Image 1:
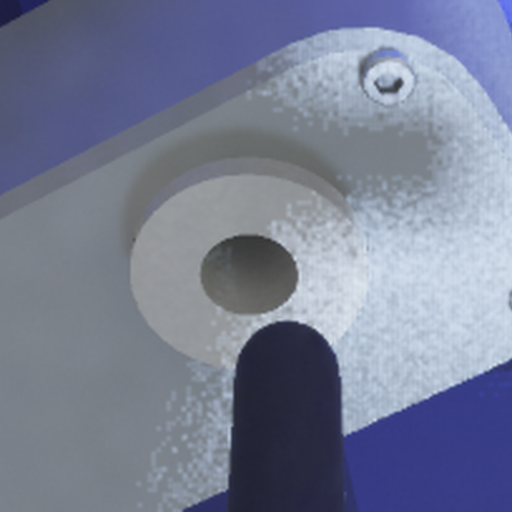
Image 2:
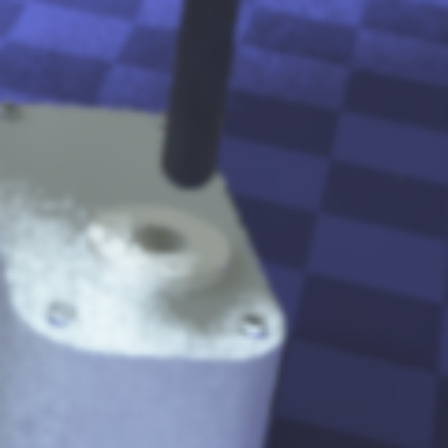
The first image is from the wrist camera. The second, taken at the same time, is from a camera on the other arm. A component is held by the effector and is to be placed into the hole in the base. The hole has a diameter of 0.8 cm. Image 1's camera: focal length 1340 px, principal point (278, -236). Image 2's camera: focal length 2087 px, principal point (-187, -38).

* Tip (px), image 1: (287, 338)
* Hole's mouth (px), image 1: (249, 275)
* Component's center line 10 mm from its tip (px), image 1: (287, 454)
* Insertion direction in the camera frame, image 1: [0.01, -0.33, 0.95]
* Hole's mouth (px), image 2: (159, 239)
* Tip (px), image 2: (185, 187)
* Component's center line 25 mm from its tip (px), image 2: (209, 14)
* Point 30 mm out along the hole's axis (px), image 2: (193, 39)
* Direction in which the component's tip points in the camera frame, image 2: [-0.06, 0.93, 0.36]
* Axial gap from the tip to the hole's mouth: 1.0 cm
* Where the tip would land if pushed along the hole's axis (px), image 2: (173, 255)
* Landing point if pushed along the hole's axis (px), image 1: (287, 242)
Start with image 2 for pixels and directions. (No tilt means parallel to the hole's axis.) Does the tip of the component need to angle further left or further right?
Further left
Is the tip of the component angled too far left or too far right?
Too far right
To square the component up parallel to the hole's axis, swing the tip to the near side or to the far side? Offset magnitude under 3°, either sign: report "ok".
ok
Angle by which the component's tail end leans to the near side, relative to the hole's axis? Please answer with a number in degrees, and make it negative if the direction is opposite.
-1
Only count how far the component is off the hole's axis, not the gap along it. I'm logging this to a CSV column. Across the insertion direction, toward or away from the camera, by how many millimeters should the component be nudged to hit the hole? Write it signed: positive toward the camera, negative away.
-4
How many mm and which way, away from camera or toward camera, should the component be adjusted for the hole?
4 mm away from the camera.
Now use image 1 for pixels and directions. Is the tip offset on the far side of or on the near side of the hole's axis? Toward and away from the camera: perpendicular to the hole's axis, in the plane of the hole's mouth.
Near side
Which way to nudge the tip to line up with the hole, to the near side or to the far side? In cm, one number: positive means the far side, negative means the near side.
0.3
